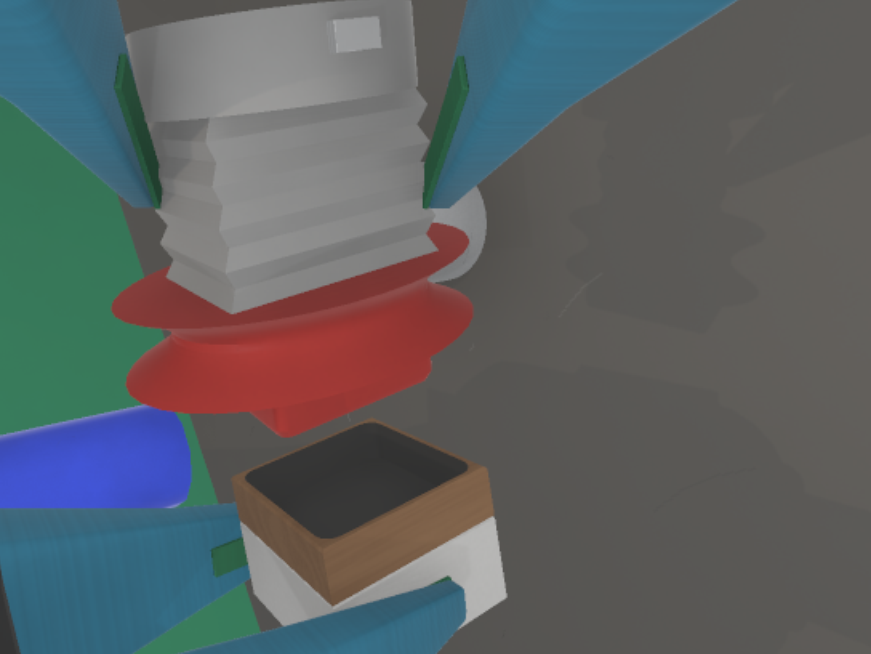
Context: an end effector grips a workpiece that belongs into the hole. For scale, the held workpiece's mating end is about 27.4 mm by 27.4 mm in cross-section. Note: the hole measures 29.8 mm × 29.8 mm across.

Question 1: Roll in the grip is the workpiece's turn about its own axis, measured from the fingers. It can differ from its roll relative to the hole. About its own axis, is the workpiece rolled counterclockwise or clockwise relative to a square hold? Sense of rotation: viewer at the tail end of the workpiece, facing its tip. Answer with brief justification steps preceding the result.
Across its tip, its midline runs from (241, 405) to (378, 353)
Square in the fingers, that would run from (233, 387) to (395, 368)
So it's rolled about 31° counterclockwise
Answer: Counterclockwise
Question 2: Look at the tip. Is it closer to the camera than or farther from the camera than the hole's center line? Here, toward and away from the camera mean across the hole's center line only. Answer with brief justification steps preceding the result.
Tip at (314, 378), hole at (351, 471)
Gap along the axis ≈ 20.1 mm
Pushed straight in, it lands at (335, 495)
Its miss has a component of 20.4 px closer to the camera
Scale that way ≈ 2.91 px/mm
Offset = 20.4 / 2.91 = 7.0 mm
Answer: Closer
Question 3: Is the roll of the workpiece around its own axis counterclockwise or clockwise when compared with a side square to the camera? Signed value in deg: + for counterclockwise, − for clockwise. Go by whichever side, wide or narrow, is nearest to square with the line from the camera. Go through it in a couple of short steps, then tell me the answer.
Across its tip, its midline runs from (241, 405) to (378, 353)
Square to the camera, that would run from (233, 388) to (394, 367)
So it's rolled about 29° counterclockwise
Answer: 29
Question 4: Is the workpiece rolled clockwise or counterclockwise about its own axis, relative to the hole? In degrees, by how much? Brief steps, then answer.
Across its tip, its midline runs from (241, 405) to (378, 353)
Matched to the hole, that would run from (241, 405) to (379, 353)
So it's rolled about 0°
Answer: 0°
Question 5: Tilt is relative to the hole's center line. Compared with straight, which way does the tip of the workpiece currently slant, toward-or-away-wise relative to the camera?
Away from the camera
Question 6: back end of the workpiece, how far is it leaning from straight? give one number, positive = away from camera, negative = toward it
-6°
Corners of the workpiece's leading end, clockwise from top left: (207, 378), (335, 332), (430, 378), (284, 440)
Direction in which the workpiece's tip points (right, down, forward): [0.12, 0.97, 0.23]
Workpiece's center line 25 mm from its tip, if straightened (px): (286, 225)
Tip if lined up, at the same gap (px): (332, 361)
